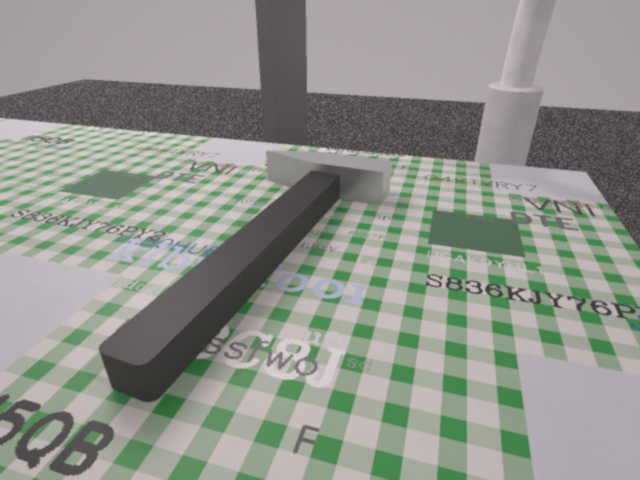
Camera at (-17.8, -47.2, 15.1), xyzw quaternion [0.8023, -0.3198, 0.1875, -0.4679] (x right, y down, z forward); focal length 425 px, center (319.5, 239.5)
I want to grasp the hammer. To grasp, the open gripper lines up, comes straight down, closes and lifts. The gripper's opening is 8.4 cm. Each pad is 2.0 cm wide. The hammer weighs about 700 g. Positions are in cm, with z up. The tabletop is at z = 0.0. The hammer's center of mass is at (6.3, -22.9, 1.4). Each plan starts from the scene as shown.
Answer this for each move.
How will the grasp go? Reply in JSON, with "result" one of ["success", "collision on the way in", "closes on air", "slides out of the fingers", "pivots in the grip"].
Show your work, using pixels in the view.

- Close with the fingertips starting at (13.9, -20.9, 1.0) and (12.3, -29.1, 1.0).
Open fingertips: (368, 160) and (429, 188)
Their height above the table: 1.0 cm
Way in: clear.
Between the pads: nothing. They close 0.9 cm to the side of it.
Answer: {"result": "closes on air"}

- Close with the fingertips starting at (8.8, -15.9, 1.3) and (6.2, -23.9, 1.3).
Open fingertips: (296, 158) and (336, 187)
Their height above the table: 1.3 cm
Way in: a finger hits the hammer at (347, 167).
Answer: {"result": "collision on the way in"}
